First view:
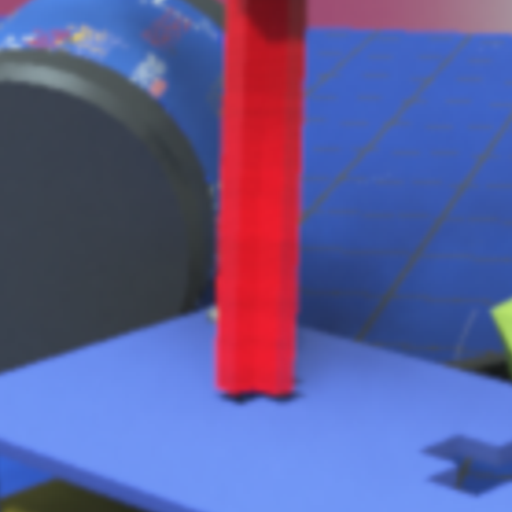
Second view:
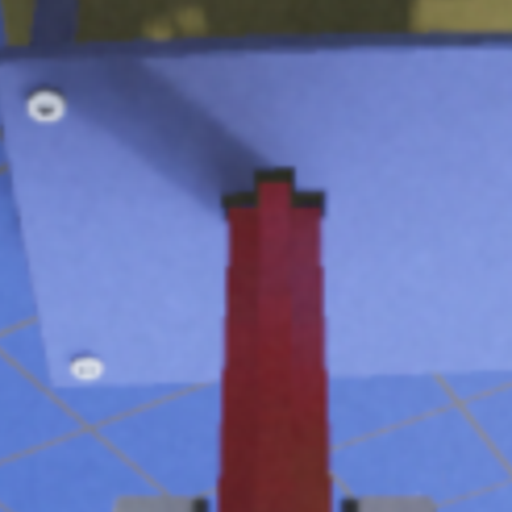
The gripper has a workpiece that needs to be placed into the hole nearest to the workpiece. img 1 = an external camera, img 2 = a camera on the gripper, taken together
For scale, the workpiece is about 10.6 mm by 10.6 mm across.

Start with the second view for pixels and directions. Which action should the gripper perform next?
Tilt the workpiece's tail end 3° to the right and 8° further from the camera, pivoting on its leading end. Shift the workpiece 1.4 mm nearer to the camera. Then slide it straight in.
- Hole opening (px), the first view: (261, 389)
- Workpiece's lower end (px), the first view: (253, 385)
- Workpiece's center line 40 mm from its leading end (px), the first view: (264, 66)
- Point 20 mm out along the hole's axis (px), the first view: (258, 237)
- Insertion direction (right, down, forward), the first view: [0.01, 0.93, 0.37]
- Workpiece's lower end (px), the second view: (274, 219)
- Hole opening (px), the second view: (274, 205)
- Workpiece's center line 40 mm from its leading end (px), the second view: (274, 486)
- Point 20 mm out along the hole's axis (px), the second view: (284, 341)
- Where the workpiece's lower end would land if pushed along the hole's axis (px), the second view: (274, 214)
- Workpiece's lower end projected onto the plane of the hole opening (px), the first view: (253, 391)
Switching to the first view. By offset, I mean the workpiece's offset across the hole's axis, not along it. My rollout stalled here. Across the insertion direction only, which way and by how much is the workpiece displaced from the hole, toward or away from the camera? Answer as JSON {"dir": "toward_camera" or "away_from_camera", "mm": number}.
{"dir": "toward_camera", "mm": 1.0}
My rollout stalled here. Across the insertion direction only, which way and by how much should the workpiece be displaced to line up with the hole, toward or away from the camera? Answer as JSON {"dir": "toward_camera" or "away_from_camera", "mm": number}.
{"dir": "away_from_camera", "mm": 1.0}
